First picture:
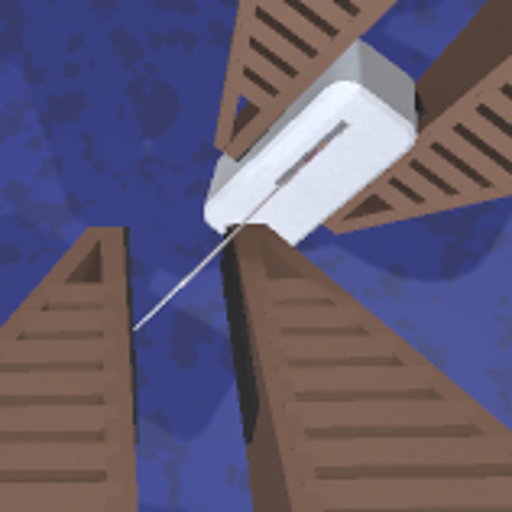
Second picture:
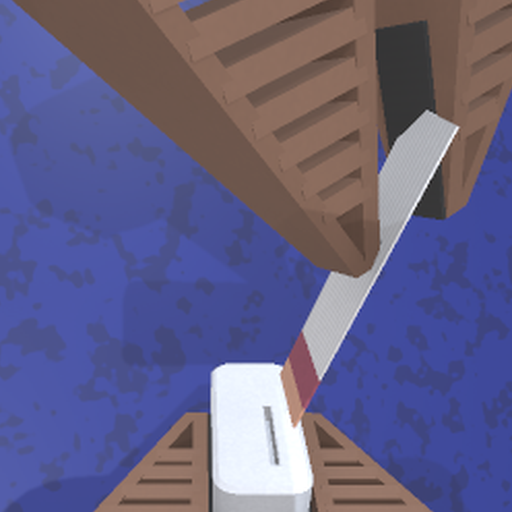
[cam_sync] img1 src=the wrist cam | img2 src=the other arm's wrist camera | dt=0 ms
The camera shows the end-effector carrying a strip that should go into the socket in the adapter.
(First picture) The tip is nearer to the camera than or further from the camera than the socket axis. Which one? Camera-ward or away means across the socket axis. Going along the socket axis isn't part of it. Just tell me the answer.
Nearer

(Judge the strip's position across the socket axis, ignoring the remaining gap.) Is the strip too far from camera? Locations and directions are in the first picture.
No

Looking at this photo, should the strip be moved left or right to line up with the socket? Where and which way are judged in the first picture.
It should be moved right.

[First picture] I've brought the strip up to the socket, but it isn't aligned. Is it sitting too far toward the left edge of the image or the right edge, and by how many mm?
The left edge, 2 mm

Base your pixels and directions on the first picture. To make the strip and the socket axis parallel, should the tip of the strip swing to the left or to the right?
Left

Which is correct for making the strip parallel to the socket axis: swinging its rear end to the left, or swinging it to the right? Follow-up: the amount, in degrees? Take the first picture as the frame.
Right, 16°

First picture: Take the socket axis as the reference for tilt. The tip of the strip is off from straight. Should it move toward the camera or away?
toward

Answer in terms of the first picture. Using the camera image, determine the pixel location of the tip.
(294, 173)

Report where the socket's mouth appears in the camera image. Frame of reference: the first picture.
(310, 155)

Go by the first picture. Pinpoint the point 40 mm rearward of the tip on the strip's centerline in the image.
(180, 284)

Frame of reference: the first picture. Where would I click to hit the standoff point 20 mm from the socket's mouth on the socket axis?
(298, 229)

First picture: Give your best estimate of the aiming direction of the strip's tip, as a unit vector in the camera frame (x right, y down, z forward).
[0.54, -0.36, 0.76]

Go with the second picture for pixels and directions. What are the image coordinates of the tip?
(287, 399)

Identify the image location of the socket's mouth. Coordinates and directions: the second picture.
(271, 432)

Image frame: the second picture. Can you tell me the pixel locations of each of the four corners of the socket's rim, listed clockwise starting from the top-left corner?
(263, 405), (270, 405), (279, 463), (271, 463)

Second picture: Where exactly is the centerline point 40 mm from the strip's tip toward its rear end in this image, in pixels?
(400, 180)

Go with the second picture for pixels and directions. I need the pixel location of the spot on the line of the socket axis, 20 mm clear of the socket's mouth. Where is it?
(279, 338)

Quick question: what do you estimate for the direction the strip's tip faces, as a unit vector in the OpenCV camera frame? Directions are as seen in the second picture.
[-0.33, 0.78, 0.53]

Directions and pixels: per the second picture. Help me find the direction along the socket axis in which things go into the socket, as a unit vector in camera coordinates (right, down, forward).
[0.00, 0.82, 0.57]

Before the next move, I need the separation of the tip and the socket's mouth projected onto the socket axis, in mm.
7 mm

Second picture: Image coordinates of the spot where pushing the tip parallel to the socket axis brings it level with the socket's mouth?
(283, 432)

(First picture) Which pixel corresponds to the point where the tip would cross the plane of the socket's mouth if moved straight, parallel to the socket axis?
(298, 147)
